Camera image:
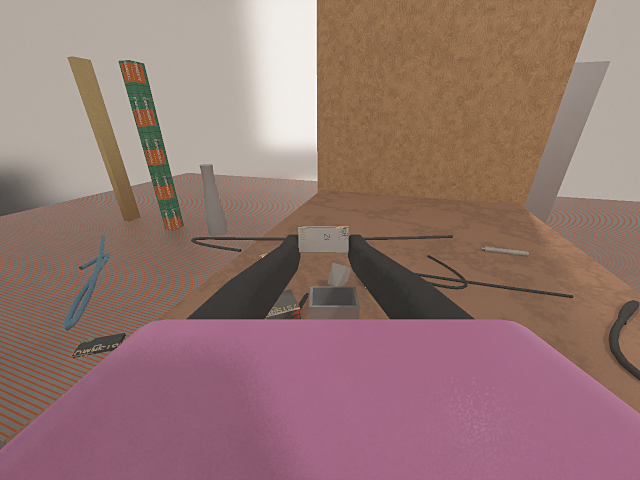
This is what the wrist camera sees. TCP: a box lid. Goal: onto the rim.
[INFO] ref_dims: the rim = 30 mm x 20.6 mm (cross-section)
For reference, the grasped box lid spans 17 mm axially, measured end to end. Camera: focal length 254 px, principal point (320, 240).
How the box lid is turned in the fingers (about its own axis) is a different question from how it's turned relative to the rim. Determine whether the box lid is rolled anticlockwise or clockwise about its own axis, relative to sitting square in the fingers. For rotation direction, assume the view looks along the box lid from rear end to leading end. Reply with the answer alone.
clockwise

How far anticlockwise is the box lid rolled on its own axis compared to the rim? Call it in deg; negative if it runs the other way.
-6

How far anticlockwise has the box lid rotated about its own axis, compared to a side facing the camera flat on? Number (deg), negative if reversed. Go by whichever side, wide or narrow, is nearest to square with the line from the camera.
-5

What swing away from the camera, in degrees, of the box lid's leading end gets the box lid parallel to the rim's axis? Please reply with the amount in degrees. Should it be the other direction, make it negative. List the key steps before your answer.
Leading end at (324, 250)
10 mm back along its center line: (324, 236)
If it were straight, that would be at (324, 237)
The difference has a component of 2.1 px further from the camera
At about 0.59 px/mm, that's 2.1 / 0.59 = 3.6 mm
Its rear end leans asin(3.6 / 10) = 21° that way, so its leading end points nearer to the camera
So: +21

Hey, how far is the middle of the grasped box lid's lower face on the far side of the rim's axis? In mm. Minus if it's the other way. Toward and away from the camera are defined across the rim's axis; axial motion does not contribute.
+30.4
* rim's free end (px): (333, 296)
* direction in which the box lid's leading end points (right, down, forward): [0.01, 1.00, 0.07]

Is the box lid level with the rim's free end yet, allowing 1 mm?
no
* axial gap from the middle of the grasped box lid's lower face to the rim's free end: 16.3 mm
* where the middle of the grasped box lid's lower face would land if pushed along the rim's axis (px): (324, 270)
